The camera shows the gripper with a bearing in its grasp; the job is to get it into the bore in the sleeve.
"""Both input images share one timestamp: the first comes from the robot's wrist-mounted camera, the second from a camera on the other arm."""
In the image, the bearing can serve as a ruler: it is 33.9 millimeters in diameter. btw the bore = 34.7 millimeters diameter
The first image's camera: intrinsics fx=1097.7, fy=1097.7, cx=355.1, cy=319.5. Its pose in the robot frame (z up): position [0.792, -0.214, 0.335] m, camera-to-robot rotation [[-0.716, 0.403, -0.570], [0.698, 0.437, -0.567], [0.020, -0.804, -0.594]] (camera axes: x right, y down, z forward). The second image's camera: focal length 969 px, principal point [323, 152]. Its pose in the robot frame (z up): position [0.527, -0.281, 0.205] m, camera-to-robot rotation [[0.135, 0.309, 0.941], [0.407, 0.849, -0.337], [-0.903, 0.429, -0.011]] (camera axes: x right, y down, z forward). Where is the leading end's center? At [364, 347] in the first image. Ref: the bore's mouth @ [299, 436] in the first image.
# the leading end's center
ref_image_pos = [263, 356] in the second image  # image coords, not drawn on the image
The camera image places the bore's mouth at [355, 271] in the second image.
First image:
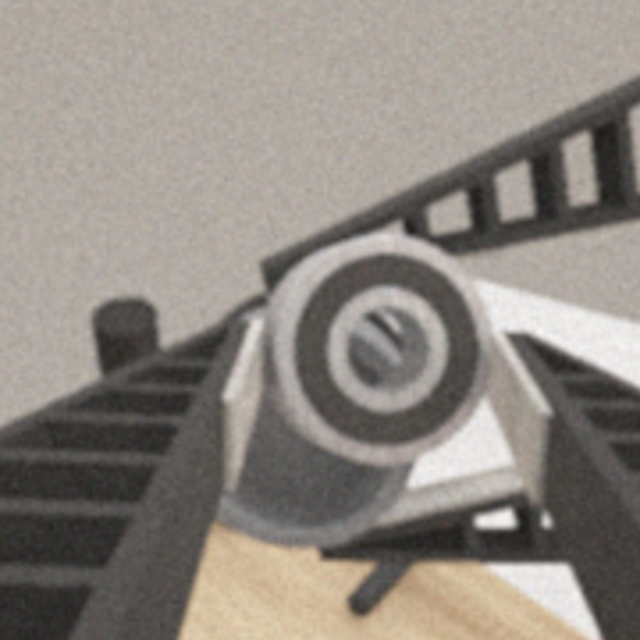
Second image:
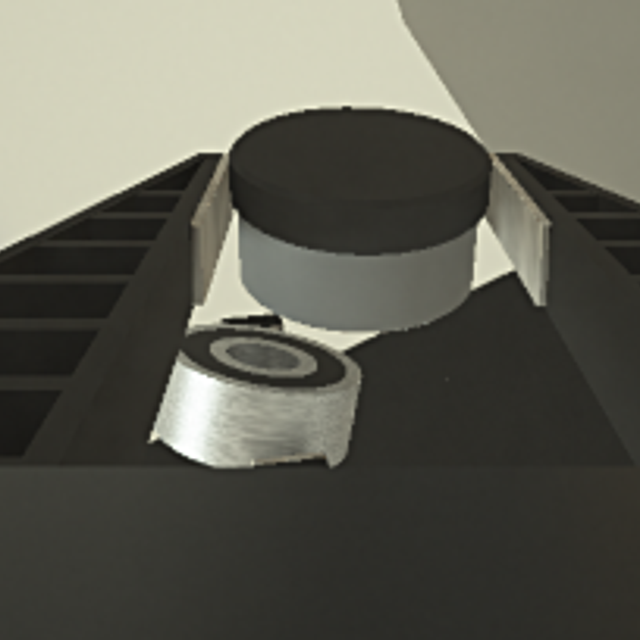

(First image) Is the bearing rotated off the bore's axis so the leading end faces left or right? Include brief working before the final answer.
Leading end at [364, 347]
10 mm back along its center line: [381, 349]
If it were straight, that would be at [365, 363]
The difference has a component of 15.4 px right
At about 6.6 px/mm, that's 15.4 / 6.6 = 2.3 mm
Its back end leans asin(2.3 / 10) = 13° that way, so its leading end points left
=> left

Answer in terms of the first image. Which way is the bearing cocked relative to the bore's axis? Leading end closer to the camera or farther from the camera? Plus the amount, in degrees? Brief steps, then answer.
Leading end at [364, 347]
10 mm back along its center line: [381, 349]
If it were straight, that would be at [365, 363]
The difference has a component of 14.1 px closer to the camera
At about 6.41 px/mm, that's 14.1 / 6.41 = 2.2 mm
Its back end leans asin(2.2 / 10) = 13° that way, so its leading end points farther from the camera
=> farther, 13 degrees

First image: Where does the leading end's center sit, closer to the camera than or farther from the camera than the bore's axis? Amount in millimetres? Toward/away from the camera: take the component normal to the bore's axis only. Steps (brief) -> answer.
The first image: leading end at [364, 347], bore at [299, 436]
The second image: leading end at [263, 356], bore at [355, 271]
Let g be the gap along the axis, d the offset away from the first image's camera, and s the offset to the right in the first image
s ≈ 10.1 mm
In the first image it looks -15.4 mm out along the axis: 0.32 g + 0.95 d - 0.08 s = -15.4
In the second image it looks 15.1 mm out along the axis: 0.88 g - 0.13 d + 0.47 s = 15.1
Solving: g = 9.0 mm, d = -18.4 mm
=> closer, 18.4 mm

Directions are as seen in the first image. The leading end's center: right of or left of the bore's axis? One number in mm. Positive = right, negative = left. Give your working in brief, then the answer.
Leading end at [364, 347], bore at [299, 436]
Gap along the axis ≈ 9.2 mm
Pushed straight in, it lands at [363, 335]
Its miss has a component of 59.2 px right
Scale that way ≈ 5.88 px/mm
Offset = 59.2 / 5.88 = 10.1 mm
=> +10.1
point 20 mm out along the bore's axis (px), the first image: [294, 477]
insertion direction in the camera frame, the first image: [-0.01, -0.21, 0.98]
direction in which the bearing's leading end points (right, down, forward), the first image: [-0.25, 0.00, 0.97]
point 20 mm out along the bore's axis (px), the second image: [352, 364]
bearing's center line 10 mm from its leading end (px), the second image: [253, 411]
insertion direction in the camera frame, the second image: [0.02, -0.93, -0.37]
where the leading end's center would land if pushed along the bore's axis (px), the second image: [263, 309]

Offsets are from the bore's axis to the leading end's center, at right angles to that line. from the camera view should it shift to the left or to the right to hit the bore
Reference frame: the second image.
to the right
